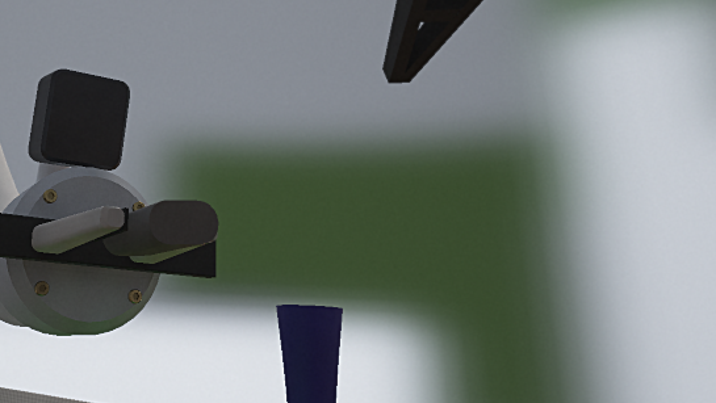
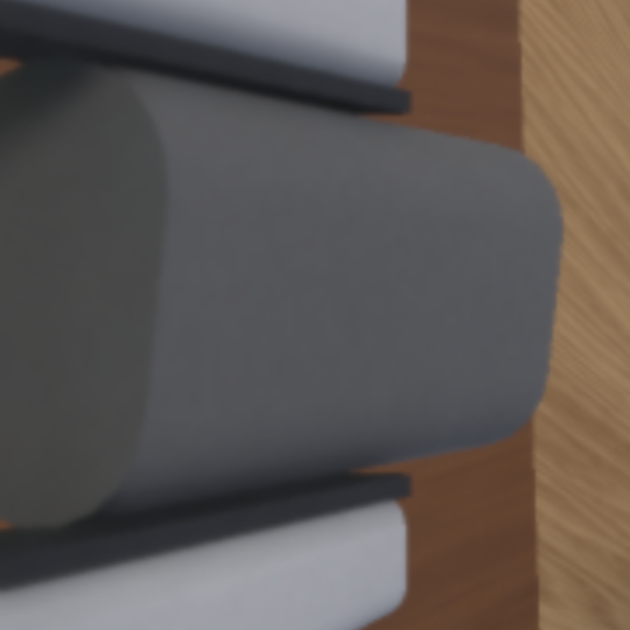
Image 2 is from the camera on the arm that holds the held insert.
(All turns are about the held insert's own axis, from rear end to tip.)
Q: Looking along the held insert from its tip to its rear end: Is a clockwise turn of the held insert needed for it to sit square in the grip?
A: yes
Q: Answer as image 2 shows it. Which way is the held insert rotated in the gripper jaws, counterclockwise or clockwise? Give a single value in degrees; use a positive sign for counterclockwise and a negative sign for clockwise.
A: -6
